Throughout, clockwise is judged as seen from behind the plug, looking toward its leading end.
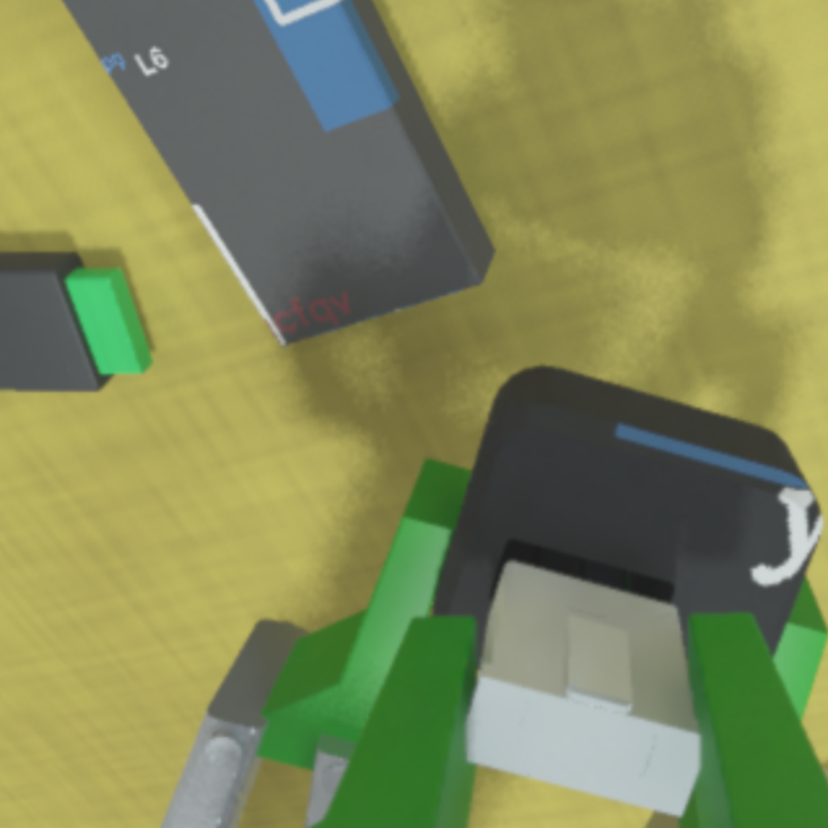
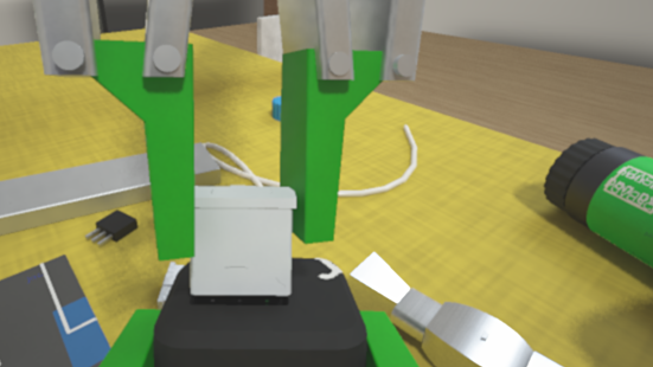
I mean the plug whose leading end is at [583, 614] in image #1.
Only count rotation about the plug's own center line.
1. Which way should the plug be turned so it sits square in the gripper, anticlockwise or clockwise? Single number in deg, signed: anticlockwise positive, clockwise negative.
17
